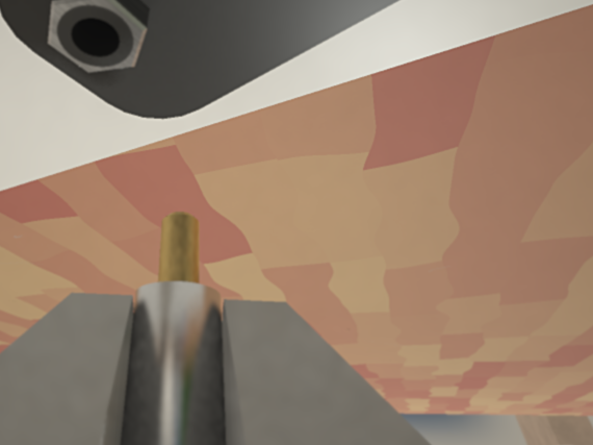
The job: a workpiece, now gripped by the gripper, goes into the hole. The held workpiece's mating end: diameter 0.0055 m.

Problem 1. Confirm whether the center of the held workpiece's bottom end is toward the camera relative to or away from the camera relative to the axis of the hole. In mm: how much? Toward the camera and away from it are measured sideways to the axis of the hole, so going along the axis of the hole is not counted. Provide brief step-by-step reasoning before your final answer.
Tip at (180, 217), hole at (95, 38)
Gap along the axis ≈ 11.9 mm
Pushed straight in, it lands at (182, 152)
Its miss has a component of 100.1 px away from the camera
Scale that way ≈ 4.63 px/mm
Offset = 100.1 / 4.63 = 21.6 mm
Answer: away, 21.6 mm

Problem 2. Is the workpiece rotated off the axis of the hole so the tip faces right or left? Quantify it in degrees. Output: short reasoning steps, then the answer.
Tip at (180, 217)
20 mm back along its center line: (175, 378)
If it were straight, that would be at (174, 378)
The difference has a component of 0.4 px right
At about 8.62 px/mm, that's 0.4 / 8.62 = 0.0 mm
Its back end leans asin(0.0 / 20) = 0° that way
Answer: 0 deg
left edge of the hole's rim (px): (71, 34)
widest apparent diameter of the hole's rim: 50 px
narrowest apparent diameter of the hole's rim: 38 px
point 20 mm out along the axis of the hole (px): (57, 177)
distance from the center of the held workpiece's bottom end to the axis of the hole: 25.9 mm
